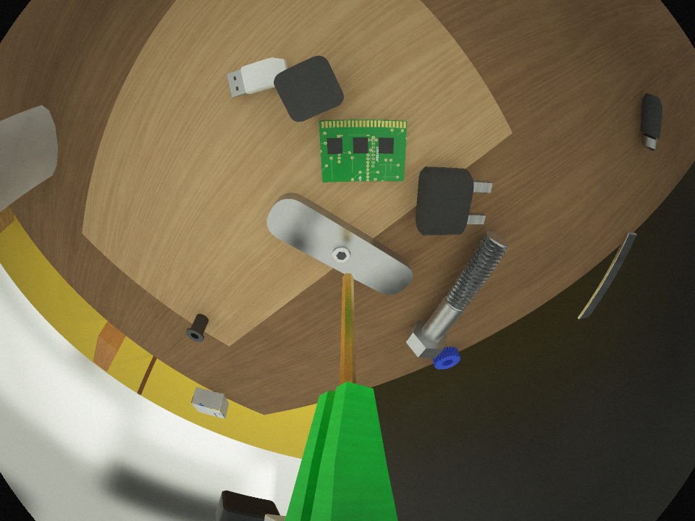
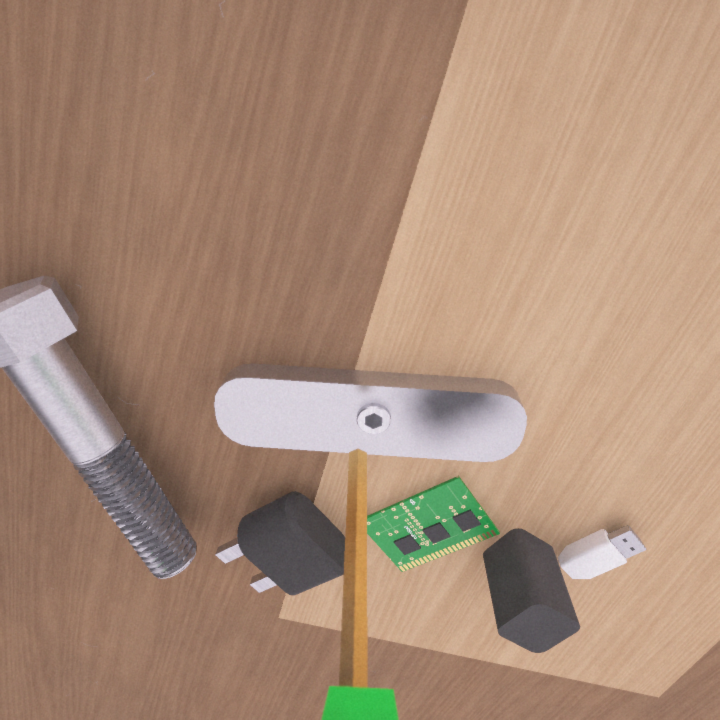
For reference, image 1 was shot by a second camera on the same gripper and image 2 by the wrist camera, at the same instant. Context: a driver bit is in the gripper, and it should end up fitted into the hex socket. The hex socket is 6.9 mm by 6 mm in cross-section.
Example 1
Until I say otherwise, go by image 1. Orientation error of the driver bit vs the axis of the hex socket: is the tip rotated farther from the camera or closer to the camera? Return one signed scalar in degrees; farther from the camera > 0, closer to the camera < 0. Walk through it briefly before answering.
If it were straight, the driver bit would be seen about 40° from end-on
It's seen about 38° from end-on
Its rear end leans 40 - 38 = 2° closer to the camera, so its tip points farther from the camera
So: 2

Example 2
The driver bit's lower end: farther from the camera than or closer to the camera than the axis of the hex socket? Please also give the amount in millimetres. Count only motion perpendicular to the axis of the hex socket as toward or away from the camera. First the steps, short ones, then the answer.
Image 1: tip at (348, 276), hex socket at (341, 255)
Image 2: tip at (357, 455), hex socket at (373, 421)
Let g be the gap along the axis, d the offset away from image 1's camera, and s the offset to the right in image 1
s ≈ 3.8 mm
In image 1 it looks 12.1 mm out along the axis: 0.58 g + 0.81 d - 0.02 s = 12.1
In image 2 it looks 10.8 mm out along the axis: 0.59 g - 0.67 d + 0.45 s = 10.8
Solving: g = 17.9 mm, d = 2.2 mm
So: farther, 2.2 mm

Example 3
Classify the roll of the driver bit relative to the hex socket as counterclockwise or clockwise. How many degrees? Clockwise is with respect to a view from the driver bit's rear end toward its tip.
counterclockwise, 2 degrees

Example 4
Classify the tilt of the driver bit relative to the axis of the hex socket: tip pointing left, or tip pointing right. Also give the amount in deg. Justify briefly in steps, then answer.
Tip at (348, 276)
50 mm back along its center line: (348, 346)
If it were straight, that would be at (350, 349)
The difference has a component of 2.2 px left
At about 2.28 px/mm, that's 2.2 / 2.28 = 1.0 mm
Its rear end leans asin(1.0 / 50) = 1° that way, so its tip points right
So: right, 1 degree
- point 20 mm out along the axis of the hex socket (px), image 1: (341, 276)
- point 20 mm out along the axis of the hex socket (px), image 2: (372, 460)
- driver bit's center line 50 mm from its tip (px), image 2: (354, 604)
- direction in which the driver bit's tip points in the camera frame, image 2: [0.01, -0.51, 0.86]
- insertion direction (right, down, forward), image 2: [0.05, -0.49, 0.87]
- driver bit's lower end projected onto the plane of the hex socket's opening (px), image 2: (360, 421)
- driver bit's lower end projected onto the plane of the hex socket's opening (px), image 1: (347, 258)

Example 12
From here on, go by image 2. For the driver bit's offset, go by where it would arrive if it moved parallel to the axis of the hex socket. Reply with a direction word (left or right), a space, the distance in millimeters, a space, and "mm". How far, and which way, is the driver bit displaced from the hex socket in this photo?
left 4.4 mm

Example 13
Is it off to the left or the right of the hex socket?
left

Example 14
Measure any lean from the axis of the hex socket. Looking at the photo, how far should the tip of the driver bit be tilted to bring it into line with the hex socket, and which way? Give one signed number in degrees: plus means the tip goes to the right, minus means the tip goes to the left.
2°

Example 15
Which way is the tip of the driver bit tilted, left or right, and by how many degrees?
Left, 2 degrees
